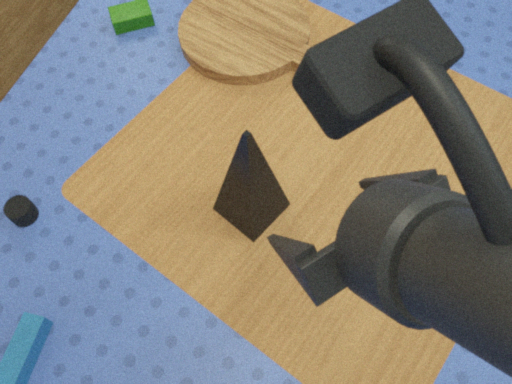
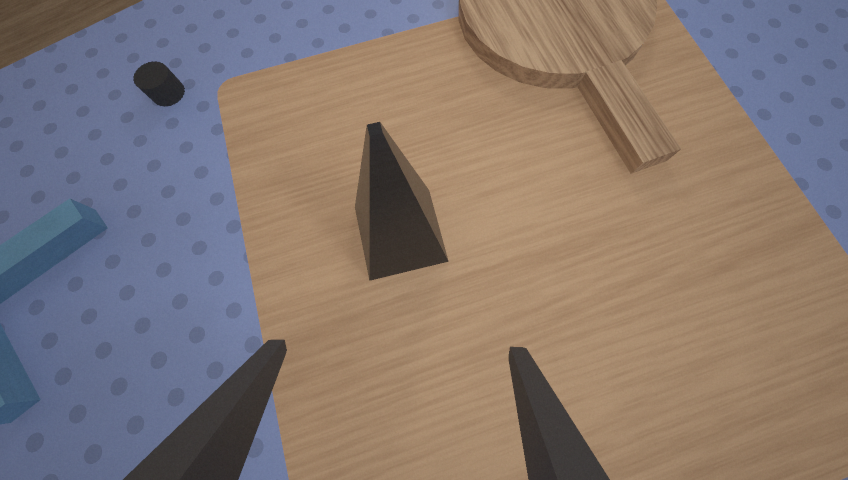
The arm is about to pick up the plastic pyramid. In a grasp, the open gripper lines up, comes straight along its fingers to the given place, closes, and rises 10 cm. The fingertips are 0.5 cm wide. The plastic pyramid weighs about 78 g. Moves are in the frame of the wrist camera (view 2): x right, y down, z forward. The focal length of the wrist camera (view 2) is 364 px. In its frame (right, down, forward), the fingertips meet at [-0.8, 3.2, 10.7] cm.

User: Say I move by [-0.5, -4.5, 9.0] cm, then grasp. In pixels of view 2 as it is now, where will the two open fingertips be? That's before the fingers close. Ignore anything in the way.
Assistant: [339, 214] and [460, 217]

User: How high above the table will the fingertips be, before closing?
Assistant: 2.2 cm

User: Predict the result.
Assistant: It's held firmly, and lifts cleanly.

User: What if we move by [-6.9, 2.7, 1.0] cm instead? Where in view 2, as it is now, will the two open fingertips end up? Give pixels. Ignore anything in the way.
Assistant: [85, 420] and [287, 427]

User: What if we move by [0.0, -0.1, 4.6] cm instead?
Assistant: [328, 312] and [484, 316]

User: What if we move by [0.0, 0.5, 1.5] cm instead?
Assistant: [302, 347] and [498, 353]

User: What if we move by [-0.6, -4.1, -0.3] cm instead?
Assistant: [261, 205] and [489, 210]

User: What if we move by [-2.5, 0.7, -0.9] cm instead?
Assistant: [183, 379] and [424, 387]

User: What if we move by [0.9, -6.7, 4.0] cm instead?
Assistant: [345, 152] and [509, 154]

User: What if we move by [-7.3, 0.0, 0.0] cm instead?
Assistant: [40, 344] and [260, 351]
